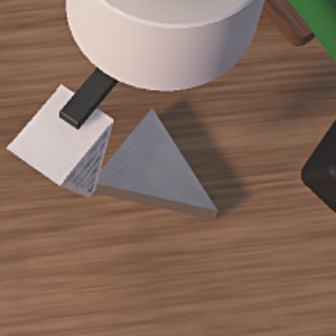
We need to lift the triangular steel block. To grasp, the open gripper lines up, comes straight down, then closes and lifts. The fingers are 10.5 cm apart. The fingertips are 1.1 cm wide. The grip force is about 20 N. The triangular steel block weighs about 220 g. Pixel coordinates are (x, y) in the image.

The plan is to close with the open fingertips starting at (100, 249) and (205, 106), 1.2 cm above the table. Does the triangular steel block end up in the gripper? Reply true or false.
true
